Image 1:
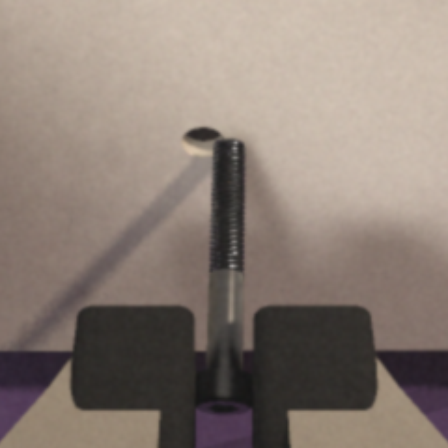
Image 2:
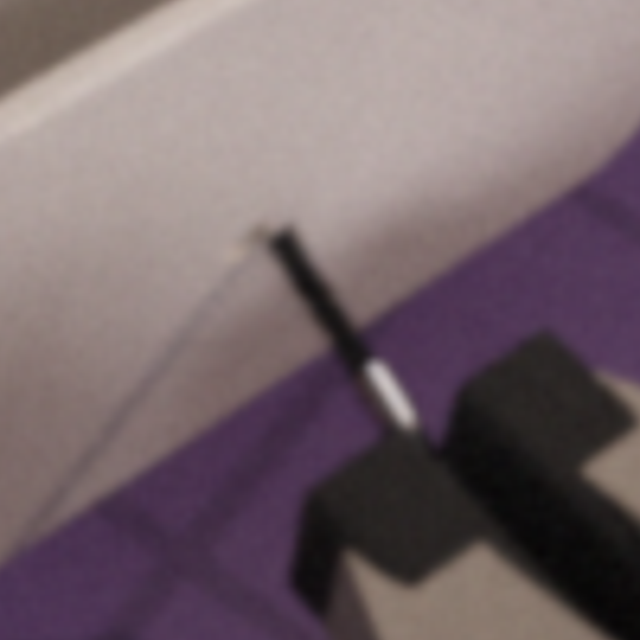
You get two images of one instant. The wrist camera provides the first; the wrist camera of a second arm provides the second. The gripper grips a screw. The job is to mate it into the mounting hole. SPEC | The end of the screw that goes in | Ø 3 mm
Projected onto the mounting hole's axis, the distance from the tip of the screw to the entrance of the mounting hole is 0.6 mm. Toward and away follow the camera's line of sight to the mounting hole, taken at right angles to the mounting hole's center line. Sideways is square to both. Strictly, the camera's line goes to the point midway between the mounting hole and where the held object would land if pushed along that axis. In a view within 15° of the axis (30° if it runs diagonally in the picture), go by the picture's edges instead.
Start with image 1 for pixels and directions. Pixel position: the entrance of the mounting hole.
(203, 142)
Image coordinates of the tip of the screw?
(229, 144)
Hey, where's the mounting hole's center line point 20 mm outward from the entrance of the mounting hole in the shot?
(199, 341)
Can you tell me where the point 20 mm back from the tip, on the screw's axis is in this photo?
(224, 381)
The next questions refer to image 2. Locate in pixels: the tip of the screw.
(277, 231)
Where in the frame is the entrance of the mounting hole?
(246, 244)
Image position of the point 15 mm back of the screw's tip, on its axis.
(391, 412)
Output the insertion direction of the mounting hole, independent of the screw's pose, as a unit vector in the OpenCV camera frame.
[-0.60, -0.73, 0.34]
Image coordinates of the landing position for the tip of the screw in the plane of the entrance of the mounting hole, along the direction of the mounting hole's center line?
(272, 226)
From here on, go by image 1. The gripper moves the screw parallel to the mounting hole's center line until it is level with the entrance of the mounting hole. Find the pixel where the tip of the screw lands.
(229, 139)
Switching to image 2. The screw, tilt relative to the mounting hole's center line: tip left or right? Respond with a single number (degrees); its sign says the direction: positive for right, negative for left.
9
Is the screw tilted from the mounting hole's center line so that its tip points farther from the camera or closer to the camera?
closer
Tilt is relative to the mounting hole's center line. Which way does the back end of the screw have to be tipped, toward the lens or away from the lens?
Toward the lens
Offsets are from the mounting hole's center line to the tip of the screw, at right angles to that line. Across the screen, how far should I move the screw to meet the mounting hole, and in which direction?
2.2 mm to the left
